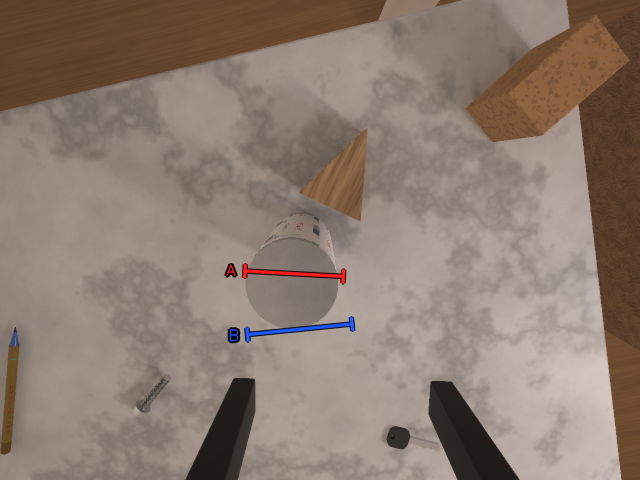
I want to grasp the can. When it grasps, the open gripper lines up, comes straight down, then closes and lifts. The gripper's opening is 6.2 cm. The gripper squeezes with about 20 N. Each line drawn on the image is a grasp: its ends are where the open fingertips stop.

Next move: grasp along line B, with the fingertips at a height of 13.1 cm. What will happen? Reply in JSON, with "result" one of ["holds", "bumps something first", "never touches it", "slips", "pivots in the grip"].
{"result": "slips"}
